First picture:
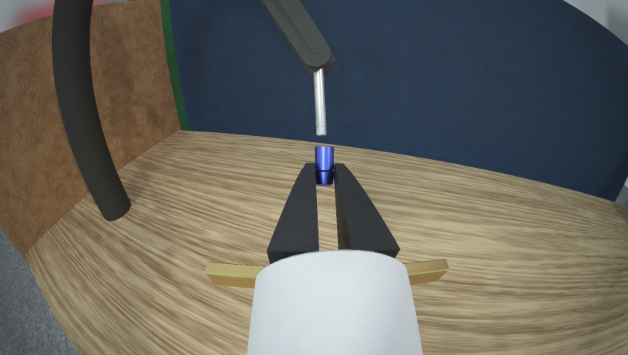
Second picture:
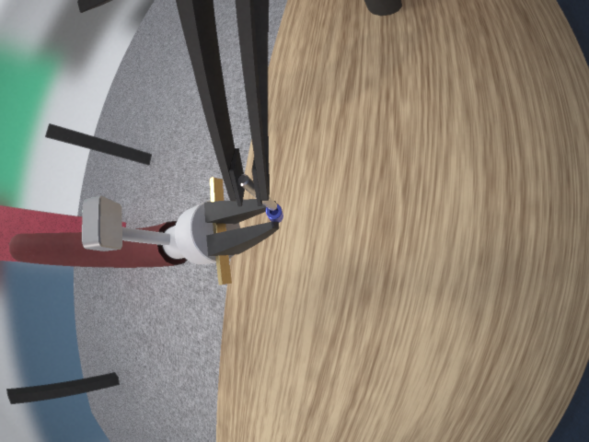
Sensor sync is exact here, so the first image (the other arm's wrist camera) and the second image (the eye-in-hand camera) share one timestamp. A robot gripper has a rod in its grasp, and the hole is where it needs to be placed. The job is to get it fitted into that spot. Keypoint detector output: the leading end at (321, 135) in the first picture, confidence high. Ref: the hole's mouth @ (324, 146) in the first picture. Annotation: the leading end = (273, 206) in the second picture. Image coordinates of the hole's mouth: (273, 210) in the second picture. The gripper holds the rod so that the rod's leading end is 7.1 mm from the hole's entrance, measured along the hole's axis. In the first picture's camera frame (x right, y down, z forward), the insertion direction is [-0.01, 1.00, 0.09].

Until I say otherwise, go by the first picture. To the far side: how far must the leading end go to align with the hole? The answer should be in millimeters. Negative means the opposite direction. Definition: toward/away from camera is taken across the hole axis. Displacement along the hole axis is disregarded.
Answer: -0.1

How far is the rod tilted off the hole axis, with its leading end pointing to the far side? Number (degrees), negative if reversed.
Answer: 10.9
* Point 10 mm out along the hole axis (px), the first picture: (324, 130)
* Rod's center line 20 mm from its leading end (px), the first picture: (320, 103)
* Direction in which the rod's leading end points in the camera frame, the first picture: [0.05, 0.96, 0.27]
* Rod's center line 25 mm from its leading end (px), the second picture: (262, 196)
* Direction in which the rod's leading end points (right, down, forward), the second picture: [0.19, 0.19, 0.96]
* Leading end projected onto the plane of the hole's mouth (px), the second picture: (273, 208)
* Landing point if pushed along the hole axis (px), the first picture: (321, 146)
